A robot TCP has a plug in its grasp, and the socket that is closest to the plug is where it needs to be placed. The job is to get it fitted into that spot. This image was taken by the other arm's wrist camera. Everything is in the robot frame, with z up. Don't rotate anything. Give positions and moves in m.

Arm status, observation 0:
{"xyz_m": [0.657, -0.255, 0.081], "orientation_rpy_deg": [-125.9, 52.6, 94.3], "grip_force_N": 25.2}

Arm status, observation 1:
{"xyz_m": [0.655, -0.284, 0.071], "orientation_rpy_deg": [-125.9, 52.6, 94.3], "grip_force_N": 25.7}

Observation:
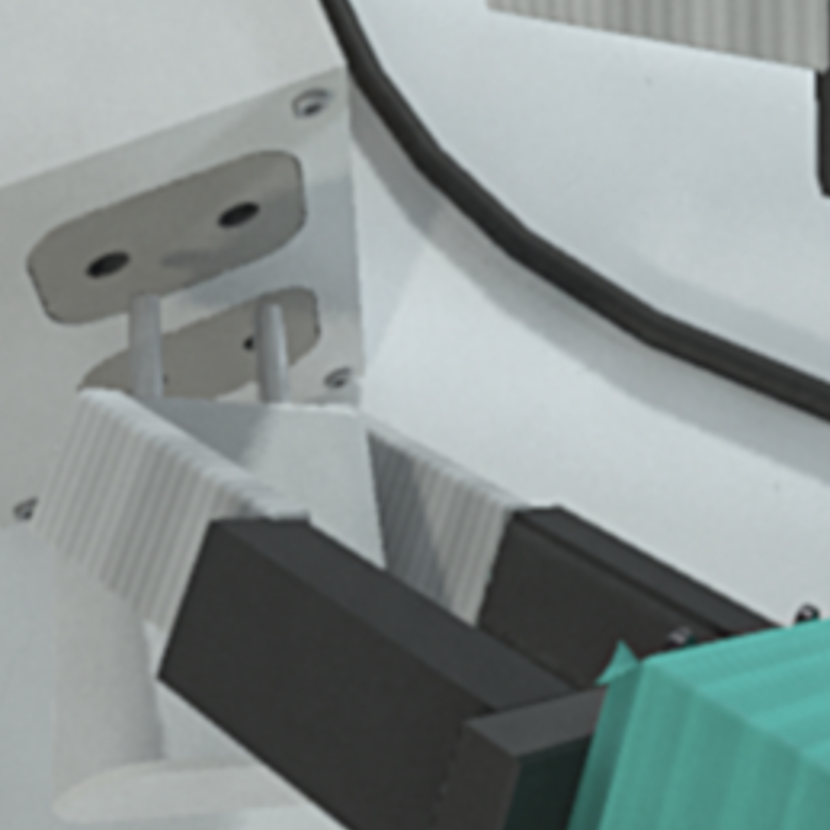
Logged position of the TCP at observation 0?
[0.657, -0.255, 0.081]
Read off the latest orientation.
[-125.9, 52.6, 94.3]
